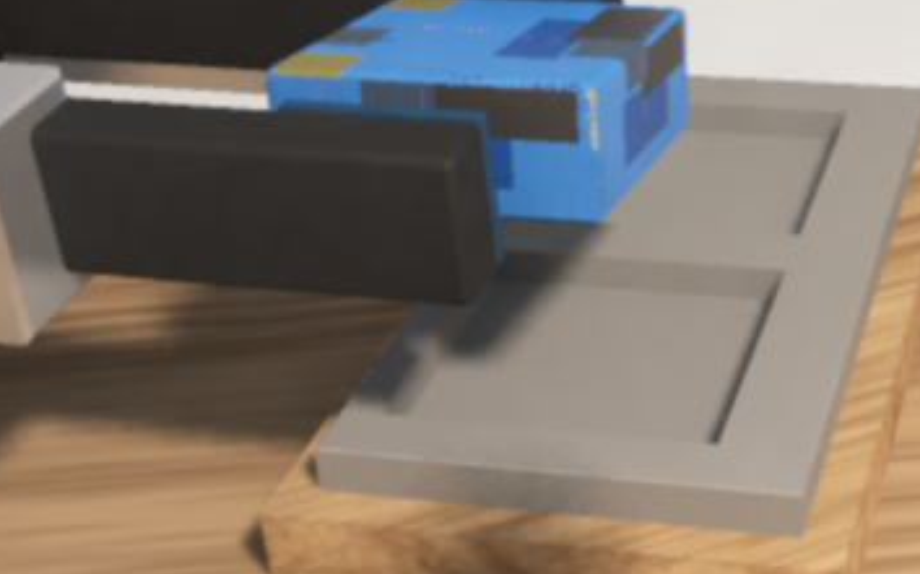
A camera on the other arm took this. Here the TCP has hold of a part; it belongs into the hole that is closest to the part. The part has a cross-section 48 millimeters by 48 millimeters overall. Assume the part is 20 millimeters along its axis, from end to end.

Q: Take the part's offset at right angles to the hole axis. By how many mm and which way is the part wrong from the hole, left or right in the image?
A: 13 mm left
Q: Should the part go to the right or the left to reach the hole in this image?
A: The right
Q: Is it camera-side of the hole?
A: Yes.
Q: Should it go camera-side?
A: No.
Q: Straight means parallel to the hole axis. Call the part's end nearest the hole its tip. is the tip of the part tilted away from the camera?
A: no
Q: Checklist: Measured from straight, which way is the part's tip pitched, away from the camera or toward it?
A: The tip is pitched 8° toward the camera.
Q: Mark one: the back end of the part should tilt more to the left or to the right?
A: left
